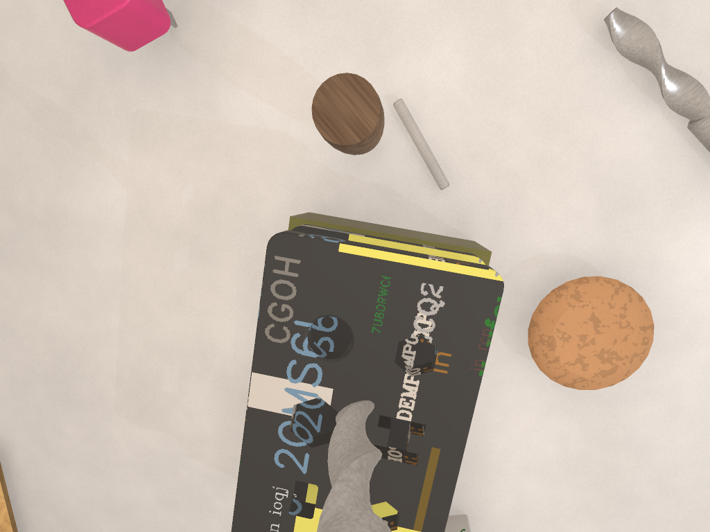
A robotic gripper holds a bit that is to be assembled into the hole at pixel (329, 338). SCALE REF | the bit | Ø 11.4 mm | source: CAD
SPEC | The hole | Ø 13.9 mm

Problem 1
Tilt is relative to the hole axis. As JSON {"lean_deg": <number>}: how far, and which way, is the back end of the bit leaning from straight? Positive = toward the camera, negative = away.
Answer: {"lean_deg": 11}
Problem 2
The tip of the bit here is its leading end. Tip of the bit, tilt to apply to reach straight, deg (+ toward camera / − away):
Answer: 11°
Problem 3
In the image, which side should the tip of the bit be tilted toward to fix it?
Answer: Right
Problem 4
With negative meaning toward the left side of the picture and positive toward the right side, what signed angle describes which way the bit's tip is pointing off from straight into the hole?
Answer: -3°
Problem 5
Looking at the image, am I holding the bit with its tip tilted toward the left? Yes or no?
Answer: Yes
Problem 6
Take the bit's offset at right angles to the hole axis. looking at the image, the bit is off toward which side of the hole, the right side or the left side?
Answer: the right side
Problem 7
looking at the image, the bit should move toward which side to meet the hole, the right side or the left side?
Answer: the left side
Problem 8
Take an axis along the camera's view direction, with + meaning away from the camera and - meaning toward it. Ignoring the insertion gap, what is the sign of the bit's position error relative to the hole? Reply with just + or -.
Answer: +
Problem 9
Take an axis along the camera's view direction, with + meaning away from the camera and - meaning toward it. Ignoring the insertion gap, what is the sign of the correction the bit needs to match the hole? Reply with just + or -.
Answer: -
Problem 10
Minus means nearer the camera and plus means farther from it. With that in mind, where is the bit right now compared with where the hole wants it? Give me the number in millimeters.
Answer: +11.2 mm
